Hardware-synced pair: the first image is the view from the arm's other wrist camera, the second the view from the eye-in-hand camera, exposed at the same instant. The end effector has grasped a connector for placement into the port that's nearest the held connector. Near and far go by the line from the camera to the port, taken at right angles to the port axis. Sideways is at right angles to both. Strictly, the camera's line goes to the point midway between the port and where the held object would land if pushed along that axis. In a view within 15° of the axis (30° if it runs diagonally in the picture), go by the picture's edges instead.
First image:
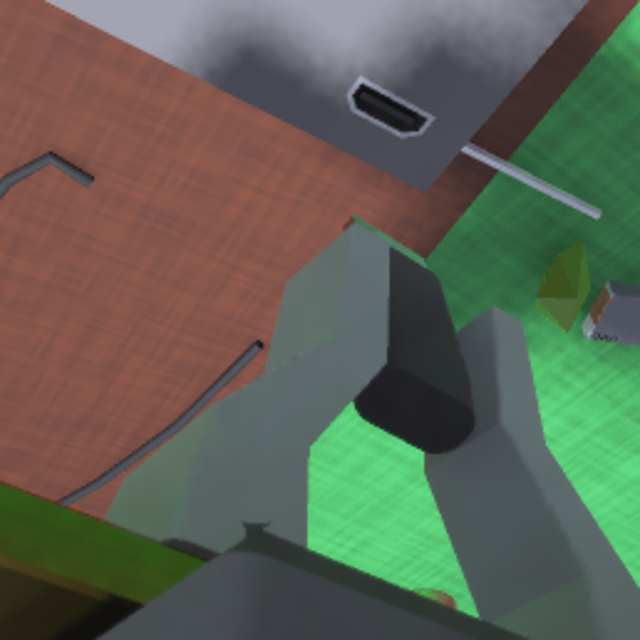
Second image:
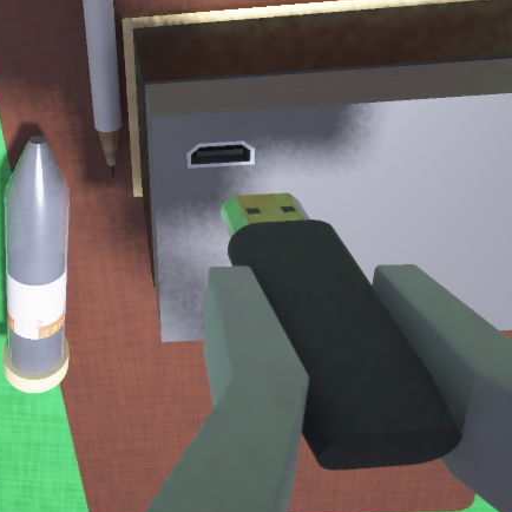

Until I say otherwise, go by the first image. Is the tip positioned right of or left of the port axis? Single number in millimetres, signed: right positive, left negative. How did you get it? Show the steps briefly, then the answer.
Tip at (379, 246), port at (387, 110)
Gap along the axis ≈ 29.9 mm
Pushed straight in, it lands at (363, 138)
Its miss has a component of 28.6 px left
Scale that way ≈ 5.63 px/mm
Offset = 28.6 / 5.63 = 5.1 mm
So: -5.1
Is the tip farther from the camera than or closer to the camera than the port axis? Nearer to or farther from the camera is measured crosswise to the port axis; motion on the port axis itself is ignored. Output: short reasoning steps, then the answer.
The first image: tip at (379, 246), port at (387, 110)
The second image: tip at (259, 202), port at (220, 154)
Let g be the gap along the axis, d the offset away from the first image's camera, and s the offset to the right in the first image
s ≈ -5.1 mm
In the first image it looks 20.4 mm out along the axis: 0.55 g + 0.84 d + 0.02 s = 20.4
In the second image it looks 10.5 mm out along the axis: 0.53 g - 0.78 d + 0.32 s = 10.5
Solving: g = 30.0 mm, d = 4.8 mm
So: farther
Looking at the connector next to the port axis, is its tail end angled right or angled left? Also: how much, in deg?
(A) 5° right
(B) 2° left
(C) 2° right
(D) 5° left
C
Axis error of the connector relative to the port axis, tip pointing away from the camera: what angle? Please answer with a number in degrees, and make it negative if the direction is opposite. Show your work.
Tip at (379, 246)
30 mm back along its center line: (405, 364)
If it were straight, that would be at (402, 392)
The difference has a component of 25.2 px closer to the camera
At about 5.17 px/mm, that's 25.2 / 5.17 = 4.9 mm
Its tail end leans asin(4.9 / 30) = 9° that way, so its tip points farther from the camera
So: 9
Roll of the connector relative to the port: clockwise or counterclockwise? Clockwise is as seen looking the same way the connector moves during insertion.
clockwise
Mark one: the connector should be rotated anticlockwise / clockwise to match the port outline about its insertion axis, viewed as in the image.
anticlockwise
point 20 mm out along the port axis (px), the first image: (400, 178)
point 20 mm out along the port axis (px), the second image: (241, 202)
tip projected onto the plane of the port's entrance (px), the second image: (222, 128)
